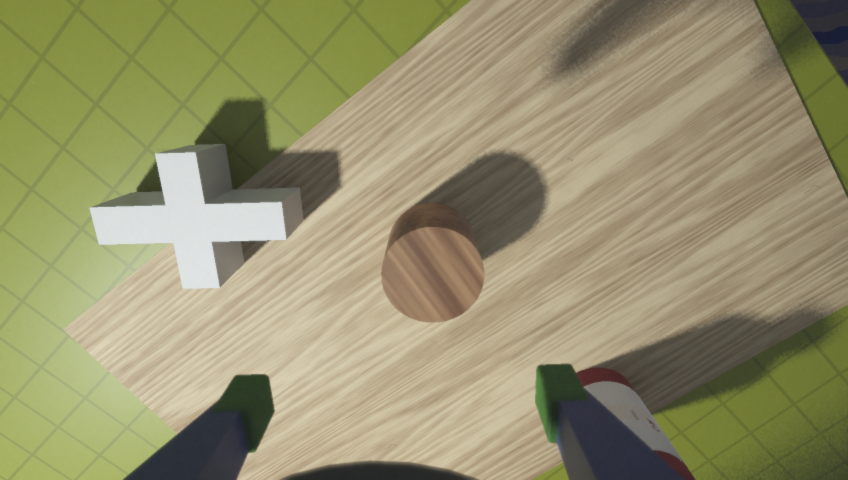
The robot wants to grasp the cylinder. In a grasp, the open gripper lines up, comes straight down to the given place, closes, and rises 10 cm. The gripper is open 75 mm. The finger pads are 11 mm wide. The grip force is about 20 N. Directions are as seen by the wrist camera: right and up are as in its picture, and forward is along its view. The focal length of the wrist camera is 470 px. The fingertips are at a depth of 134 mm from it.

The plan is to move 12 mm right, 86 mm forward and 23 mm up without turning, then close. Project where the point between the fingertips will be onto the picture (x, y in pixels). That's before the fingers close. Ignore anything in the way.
(435, 280)

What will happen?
The fingers miss it, and close on air.

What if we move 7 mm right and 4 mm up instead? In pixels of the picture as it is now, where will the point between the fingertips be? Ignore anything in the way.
(426, 376)

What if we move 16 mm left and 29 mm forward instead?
(362, 362)

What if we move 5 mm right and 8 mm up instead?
(422, 362)

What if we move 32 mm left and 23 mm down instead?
(291, 471)

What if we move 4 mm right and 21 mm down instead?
(418, 461)

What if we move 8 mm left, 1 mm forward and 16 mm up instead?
(374, 333)

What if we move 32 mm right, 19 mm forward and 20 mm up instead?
(505, 308)
